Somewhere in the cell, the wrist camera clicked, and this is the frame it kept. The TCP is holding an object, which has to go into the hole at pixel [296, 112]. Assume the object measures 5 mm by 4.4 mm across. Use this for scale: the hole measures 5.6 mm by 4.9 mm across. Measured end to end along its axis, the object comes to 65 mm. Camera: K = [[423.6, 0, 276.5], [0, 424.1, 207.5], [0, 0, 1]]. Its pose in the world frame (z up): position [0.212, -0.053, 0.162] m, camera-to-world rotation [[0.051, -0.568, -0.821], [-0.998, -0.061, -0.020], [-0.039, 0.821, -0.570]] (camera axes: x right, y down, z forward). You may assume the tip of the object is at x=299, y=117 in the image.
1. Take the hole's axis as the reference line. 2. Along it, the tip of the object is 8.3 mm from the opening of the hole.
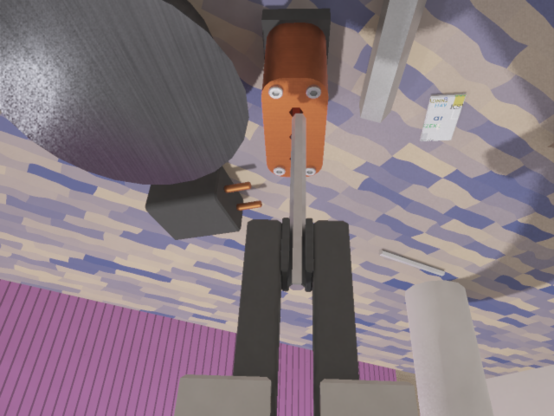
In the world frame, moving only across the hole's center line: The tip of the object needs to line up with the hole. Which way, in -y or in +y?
+y
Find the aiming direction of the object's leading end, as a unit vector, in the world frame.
[0.00, 0.00, -1.00]
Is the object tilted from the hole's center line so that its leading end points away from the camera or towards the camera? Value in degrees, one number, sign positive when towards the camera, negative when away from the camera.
0
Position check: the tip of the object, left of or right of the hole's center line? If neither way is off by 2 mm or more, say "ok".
ok
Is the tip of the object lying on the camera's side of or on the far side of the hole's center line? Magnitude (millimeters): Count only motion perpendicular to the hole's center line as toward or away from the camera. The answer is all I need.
Camera's side, 5.1 mm
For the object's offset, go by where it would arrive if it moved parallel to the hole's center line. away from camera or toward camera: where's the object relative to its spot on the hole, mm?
toward camera, 5.1 mm
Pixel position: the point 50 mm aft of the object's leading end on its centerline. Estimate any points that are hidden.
x=297, y=238
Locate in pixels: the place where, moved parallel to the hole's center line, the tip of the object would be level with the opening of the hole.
x=299, y=101
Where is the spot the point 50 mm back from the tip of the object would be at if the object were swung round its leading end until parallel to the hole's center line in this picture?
x=297, y=238
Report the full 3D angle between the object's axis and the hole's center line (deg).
0 degrees
